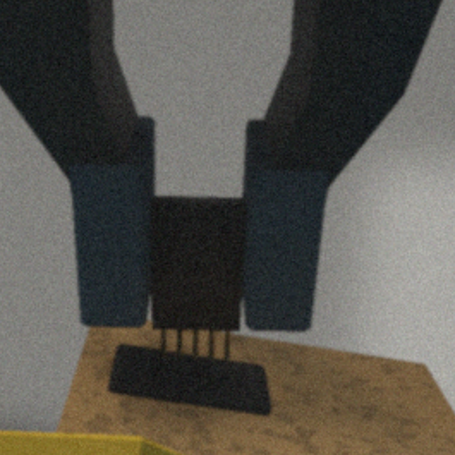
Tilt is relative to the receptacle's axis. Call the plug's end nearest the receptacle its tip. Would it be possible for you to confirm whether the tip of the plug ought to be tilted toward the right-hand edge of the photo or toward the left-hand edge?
It ought to be tilted toward the left-hand edge.
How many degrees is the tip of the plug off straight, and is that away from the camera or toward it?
6.4°, away from the camera
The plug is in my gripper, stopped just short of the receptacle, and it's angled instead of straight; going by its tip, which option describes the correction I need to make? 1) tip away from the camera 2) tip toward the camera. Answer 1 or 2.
2
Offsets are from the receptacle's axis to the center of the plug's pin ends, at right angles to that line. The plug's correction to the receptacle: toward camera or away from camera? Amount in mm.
Toward camera, 4.0 mm.
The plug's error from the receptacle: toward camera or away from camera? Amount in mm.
Away from camera, 4.0 mm.
